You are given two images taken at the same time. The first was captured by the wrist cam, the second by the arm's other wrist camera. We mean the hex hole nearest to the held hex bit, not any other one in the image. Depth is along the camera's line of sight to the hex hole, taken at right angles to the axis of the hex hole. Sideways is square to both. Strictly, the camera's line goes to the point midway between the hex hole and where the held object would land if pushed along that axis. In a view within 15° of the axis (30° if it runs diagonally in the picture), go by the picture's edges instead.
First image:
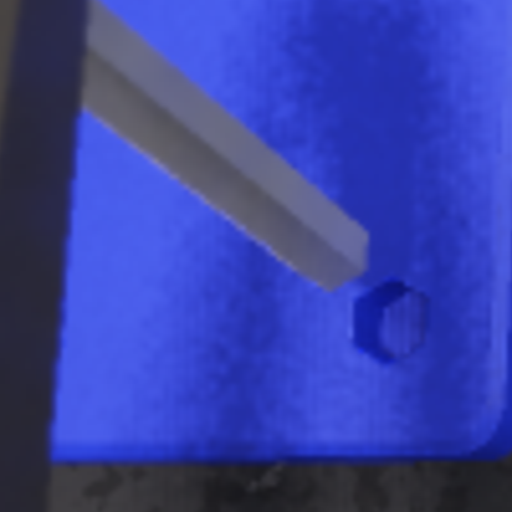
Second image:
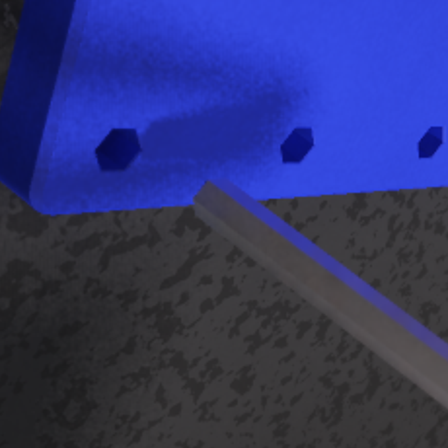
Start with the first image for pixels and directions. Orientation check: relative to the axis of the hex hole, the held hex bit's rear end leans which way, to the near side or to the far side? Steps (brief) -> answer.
Leading end at [333, 254]
30 mm back along its center line: [184, 132]
If it were straight, that would be at [138, 189]
The difference has a component of 21.2 px to the near side
At about 17.62 px/mm, that's 21.2 / 17.62 = 1.2 mm
Its rear end leans asin(1.2 / 30) = 2° that way, so its leading end points to the far side
So: Near side
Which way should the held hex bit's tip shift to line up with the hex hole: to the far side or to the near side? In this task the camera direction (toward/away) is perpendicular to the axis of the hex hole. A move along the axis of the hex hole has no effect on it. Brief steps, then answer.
The first image: leading end at [333, 254], hex hole at [388, 321]
The second image: leading end at [208, 194], hex hole at [119, 150]
Let g be the gap along the axis, d the offset away from the first image's camera, and s the offset downward in the first image
s ≈ -2.9 mm
In the first image it looks 4.4 mm out along the axis: 0.34 g + 0.94 d + 0.02 s = 4.4
In the second image it looks 9.2 mm out along the axis: 0.72 g - 0.18 d - 0.67 s = 9.2
Solving: g = 10.3 mm, d = 1.0 mm
So: Near side
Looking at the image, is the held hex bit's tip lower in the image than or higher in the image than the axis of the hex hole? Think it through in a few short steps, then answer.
Leading end at [333, 254], hex hole at [388, 321]
Gap along the axis ≈ 10.3 mm
Pushed straight in, it lands at [388, 271]
Its miss has a component of 47.2 px toward the top of the picture
Scale that way ≈ 16.02 px/mm
Offset = 47.2 / 16.02 = 2.9 mm
So: Higher
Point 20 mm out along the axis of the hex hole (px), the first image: [276, 289]
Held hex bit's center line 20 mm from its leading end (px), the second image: [351, 303]
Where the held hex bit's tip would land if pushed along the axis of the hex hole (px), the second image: [145, 147]
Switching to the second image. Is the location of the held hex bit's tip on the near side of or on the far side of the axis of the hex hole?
Far side
